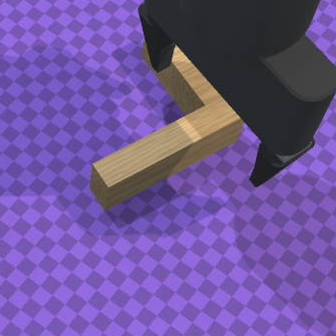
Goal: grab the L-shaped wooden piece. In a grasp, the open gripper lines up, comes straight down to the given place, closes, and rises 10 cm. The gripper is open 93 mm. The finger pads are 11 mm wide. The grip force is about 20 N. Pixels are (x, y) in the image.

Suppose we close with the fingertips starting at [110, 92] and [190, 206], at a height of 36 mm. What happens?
The fingers miss it, and close on air.
